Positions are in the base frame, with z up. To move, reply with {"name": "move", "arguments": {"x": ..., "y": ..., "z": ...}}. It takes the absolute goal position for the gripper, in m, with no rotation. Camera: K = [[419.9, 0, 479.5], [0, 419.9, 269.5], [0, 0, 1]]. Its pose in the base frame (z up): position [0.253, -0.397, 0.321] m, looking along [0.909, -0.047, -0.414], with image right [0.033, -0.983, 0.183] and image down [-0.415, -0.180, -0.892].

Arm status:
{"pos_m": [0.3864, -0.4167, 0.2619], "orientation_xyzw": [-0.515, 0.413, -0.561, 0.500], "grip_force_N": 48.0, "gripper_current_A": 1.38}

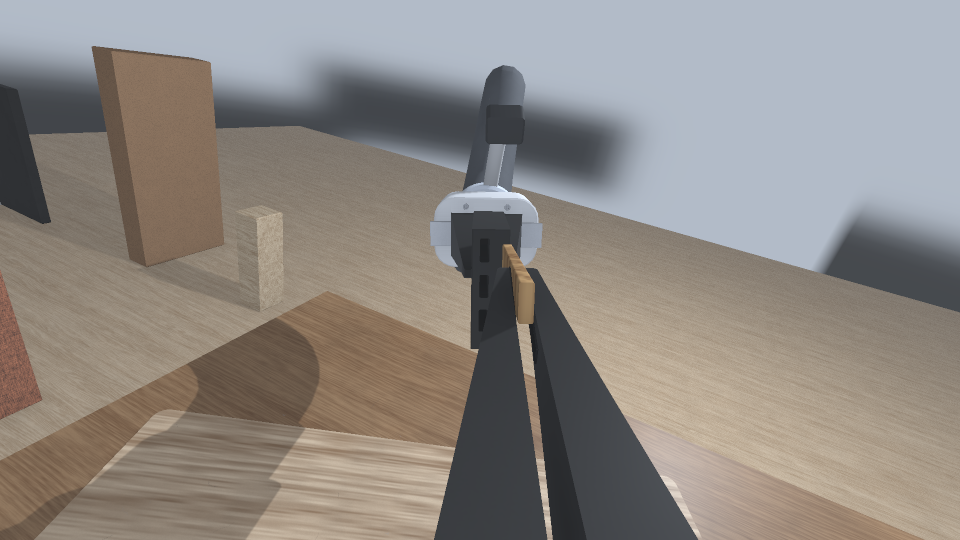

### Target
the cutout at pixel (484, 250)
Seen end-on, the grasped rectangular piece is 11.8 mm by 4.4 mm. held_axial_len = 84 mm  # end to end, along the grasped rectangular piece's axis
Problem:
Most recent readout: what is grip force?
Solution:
48.0 N
